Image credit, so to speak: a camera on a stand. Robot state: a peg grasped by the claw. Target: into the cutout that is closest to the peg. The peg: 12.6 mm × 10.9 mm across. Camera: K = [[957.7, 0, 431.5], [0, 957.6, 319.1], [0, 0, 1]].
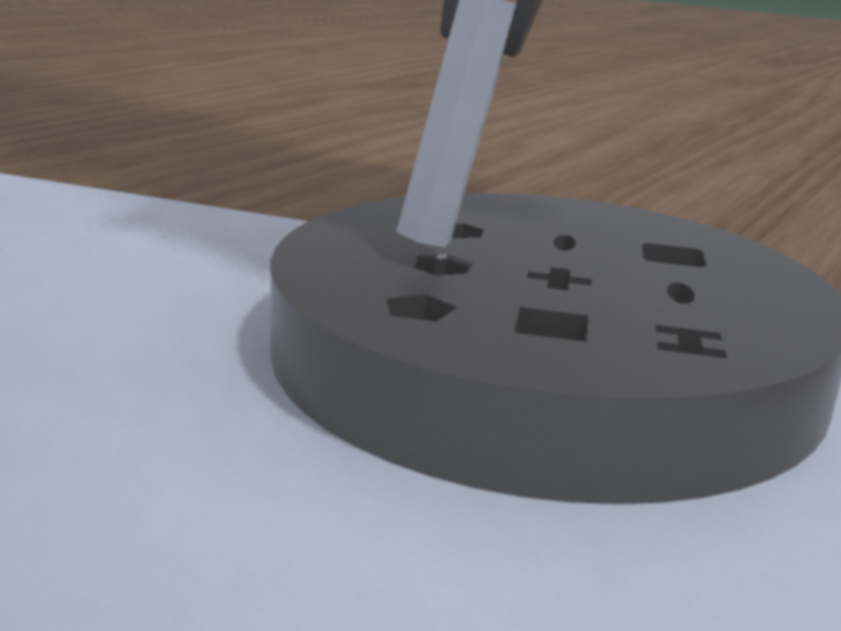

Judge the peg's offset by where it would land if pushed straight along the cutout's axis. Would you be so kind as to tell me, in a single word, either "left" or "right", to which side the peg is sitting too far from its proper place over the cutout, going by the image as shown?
left

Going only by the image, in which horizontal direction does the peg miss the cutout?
Leftward

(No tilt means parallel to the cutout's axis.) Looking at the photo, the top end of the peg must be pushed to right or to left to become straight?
left
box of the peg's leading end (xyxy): [397, 228, 449, 246]
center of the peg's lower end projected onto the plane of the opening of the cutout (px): [421, 261]
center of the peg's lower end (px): [423, 237]

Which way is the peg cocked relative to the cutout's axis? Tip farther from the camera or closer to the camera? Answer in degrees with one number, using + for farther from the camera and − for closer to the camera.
-5
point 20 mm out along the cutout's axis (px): [448, 173]
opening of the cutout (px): [441, 264]
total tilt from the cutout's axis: 13 deg
